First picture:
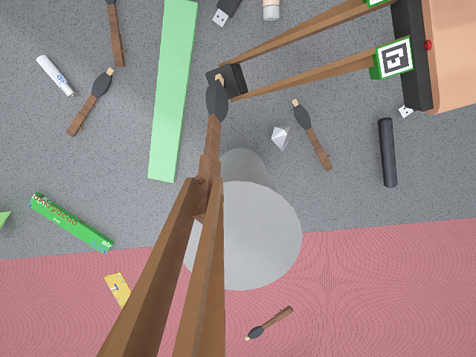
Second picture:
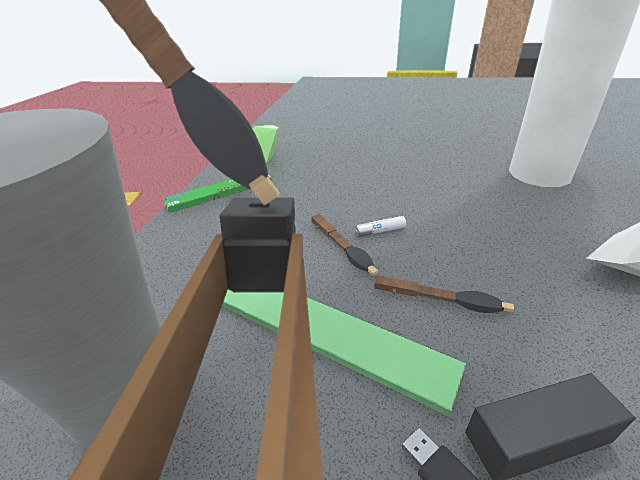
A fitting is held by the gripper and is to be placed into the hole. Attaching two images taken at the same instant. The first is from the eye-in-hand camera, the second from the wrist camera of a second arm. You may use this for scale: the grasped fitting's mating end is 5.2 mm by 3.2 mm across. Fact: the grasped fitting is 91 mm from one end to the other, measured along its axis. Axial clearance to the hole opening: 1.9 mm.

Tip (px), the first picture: (219, 77)
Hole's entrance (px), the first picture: (222, 84)
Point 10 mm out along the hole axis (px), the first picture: (216, 85)
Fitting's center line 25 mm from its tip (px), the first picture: (216, 105)
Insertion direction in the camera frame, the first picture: [0.26, -0.38, 0.89]
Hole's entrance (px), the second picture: (259, 205)
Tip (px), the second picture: (271, 199)
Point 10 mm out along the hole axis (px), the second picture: (256, 169)
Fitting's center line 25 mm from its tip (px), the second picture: (211, 119)
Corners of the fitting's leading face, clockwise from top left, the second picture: (265, 202), (280, 192), (279, 195), (263, 206)
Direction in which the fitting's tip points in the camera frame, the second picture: [0.56, 0.76, 0.34]
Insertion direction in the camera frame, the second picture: [0.00, 0.92, 0.39]
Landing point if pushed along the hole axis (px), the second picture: (272, 205)
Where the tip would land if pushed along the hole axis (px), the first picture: (220, 77)

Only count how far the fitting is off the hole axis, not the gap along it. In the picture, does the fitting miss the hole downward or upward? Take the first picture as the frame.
It misses upward in the picture.

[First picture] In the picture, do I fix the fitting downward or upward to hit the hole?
Fix it downward in the picture.

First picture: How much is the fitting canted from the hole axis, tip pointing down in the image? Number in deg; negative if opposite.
-33

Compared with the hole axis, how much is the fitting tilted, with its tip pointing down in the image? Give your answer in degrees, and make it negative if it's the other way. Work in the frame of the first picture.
-33

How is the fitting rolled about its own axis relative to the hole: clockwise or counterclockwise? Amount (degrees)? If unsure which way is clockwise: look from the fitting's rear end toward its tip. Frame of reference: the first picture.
Hard to tell from this view: probably between 15° clockwise and 13° counterclockwise. I'd look again from closer, or from another side.

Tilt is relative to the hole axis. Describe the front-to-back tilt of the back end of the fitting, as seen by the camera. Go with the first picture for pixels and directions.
Leaning toward the camera

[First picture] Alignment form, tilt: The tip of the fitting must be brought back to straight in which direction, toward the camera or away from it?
The tip must be brought back 9° toward the camera.

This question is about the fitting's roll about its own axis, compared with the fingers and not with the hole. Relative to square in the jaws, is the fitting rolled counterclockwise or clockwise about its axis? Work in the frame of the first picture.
Counterclockwise

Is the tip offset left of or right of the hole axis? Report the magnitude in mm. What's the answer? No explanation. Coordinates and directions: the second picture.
4 mm right

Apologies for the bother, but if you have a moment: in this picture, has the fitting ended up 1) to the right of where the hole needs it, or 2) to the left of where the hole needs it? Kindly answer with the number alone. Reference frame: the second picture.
1
